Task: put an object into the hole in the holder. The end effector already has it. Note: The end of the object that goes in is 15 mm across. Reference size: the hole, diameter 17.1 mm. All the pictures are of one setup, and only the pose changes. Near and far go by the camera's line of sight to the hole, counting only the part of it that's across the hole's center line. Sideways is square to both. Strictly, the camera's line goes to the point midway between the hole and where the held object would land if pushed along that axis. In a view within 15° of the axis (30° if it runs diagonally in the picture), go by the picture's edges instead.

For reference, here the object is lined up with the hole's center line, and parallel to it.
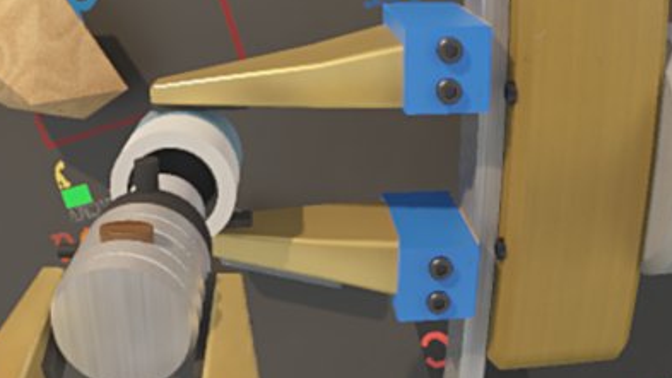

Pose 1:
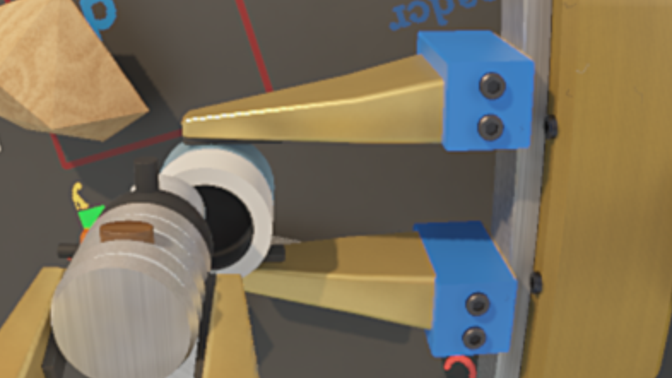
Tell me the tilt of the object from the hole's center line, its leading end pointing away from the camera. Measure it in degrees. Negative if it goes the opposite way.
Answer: 0
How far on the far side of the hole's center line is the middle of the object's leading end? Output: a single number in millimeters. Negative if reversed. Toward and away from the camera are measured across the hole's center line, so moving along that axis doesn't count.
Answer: -3.0
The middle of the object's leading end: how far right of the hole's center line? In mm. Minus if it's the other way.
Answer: -8.5
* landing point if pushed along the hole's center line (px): [168, 201]
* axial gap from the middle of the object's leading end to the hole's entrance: 4.7 mm

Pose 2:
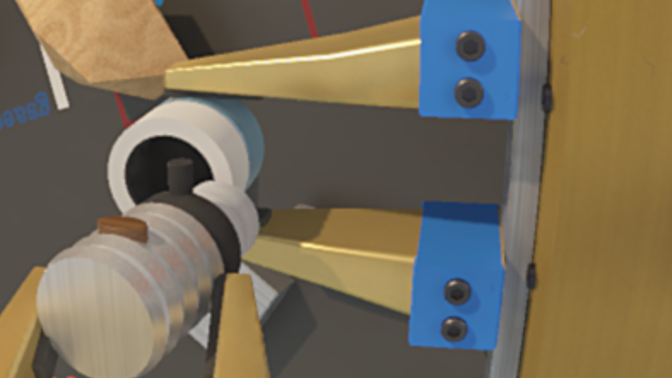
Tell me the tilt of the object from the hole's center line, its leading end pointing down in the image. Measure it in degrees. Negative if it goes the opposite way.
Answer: 2
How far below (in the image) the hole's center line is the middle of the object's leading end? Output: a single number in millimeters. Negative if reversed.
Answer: 5.2
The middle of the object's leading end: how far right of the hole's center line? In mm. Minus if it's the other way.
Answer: 11.2
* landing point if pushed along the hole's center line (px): [226, 214]
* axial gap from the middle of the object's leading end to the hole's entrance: 2.2 mm

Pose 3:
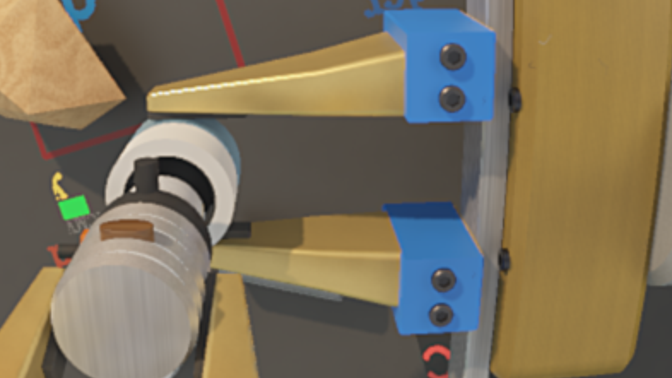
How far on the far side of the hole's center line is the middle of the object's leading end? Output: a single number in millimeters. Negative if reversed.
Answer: 0.1
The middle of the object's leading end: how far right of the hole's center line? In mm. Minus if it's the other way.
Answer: 0.0
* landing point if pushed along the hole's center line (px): [169, 201]
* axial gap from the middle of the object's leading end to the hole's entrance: 6.5 mm

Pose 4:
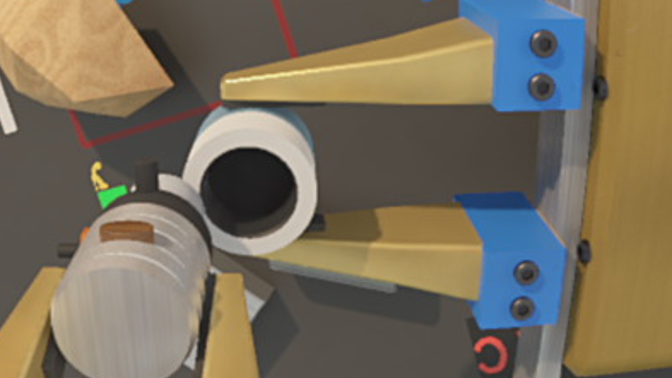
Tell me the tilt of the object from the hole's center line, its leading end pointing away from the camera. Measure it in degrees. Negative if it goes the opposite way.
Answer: 0
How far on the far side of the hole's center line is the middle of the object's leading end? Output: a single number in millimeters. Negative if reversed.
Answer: 7.2
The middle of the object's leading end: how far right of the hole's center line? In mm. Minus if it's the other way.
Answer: -14.1
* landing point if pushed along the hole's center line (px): [165, 209]
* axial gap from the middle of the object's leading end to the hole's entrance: 0.9 mm

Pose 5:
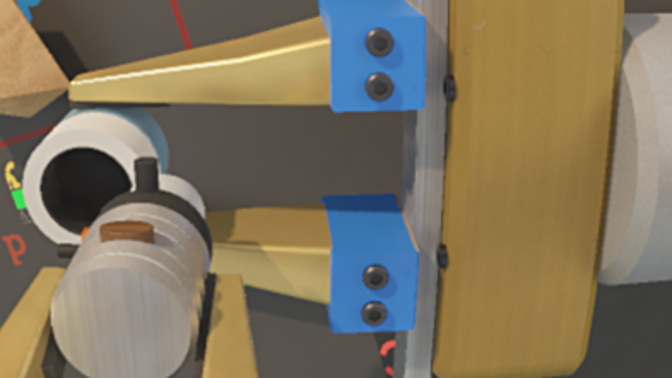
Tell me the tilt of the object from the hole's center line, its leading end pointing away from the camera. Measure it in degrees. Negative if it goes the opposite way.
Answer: 0
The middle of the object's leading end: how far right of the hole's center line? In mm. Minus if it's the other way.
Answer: 14.6
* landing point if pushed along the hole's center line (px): [164, 210]
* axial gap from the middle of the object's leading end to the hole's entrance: 0.2 mm

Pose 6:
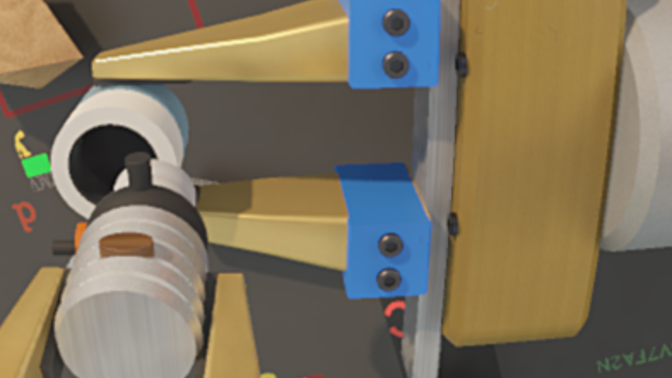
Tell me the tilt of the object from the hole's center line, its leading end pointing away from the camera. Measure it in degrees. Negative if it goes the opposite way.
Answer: -4
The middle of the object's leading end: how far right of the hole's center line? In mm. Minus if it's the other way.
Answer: 9.2
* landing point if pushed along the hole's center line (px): [161, 176]
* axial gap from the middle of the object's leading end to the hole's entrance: 8.3 mm

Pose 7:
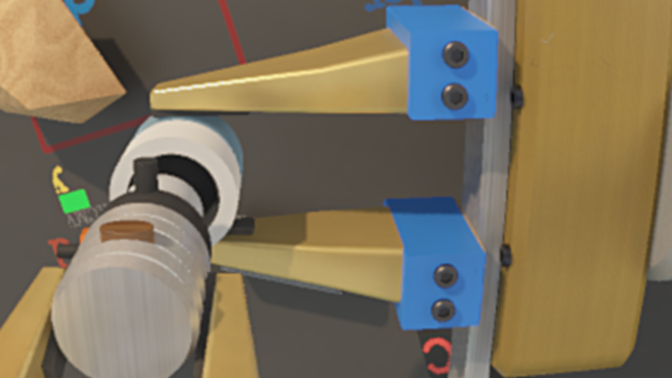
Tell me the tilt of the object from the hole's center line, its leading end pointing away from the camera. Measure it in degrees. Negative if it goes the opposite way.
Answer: 0
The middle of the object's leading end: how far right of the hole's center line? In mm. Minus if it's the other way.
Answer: -0.9
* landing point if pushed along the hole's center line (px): [168, 197]
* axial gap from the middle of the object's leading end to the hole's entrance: 7.2 mm
